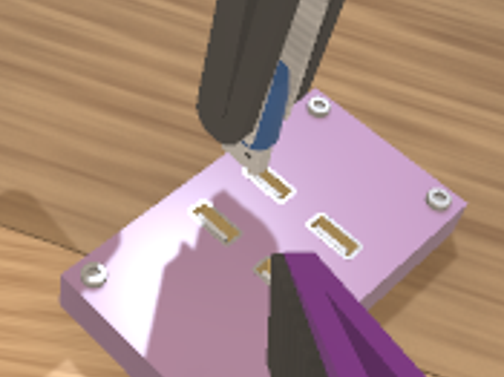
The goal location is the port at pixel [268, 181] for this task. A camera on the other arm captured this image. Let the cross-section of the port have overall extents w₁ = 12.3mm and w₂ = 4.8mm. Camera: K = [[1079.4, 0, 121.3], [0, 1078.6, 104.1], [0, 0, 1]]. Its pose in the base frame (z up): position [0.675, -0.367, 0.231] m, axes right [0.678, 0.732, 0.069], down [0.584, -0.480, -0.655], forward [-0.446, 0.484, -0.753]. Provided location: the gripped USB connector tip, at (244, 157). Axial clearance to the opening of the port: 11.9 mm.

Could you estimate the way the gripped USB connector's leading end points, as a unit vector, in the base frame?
[0.00, 0.07, -1.00]
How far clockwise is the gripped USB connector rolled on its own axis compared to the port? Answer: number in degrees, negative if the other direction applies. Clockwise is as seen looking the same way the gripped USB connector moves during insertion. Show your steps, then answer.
Across its leading end, its midline runs from (227, 142) to (261, 173)
Matched to the port, that would run from (226, 143) to (262, 172)
So it's rolled about 2° clockwise
=> 2
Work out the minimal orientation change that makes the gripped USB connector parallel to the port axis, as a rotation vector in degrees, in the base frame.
[-4, 0, 0]
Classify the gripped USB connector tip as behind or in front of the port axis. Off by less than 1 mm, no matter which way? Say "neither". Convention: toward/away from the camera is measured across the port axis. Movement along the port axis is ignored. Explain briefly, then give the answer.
Leading end at (244, 157), port at (268, 181)
Gap along the axis ≈ 11.9 mm
Pushed straight in, it lands at (237, 186)
Its miss has a component of 14.0 px toward the viewer
Scale that way ≈ 3.09 px/mm
Offset = 14.0 / 3.09 = 4.5 mm
=> In front
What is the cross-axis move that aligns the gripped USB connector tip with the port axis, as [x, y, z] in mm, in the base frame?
[3.9, 7.6, 0.0]
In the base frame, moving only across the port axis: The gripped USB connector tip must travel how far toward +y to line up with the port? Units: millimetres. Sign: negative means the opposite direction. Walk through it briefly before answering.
Move to the right ≈ 7.3 mm, along [0.86, 0.51, 0.00]
Move away from the viewer ≈ 4.5 mm, along [-0.51, 0.86, 0.00]
y: 7.3 × 0.51 + 4.5 × 0.86 = 7.6 mm
=> 7.6
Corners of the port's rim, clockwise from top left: (244, 171), (257, 161), (293, 191), (280, 201)
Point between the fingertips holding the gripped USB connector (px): (247, 114)
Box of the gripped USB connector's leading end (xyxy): [221, 138, 268, 178]
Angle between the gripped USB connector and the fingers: 8°
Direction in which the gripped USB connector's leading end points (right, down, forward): [-0.02, 0.62, 0.78]
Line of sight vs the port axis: 39°
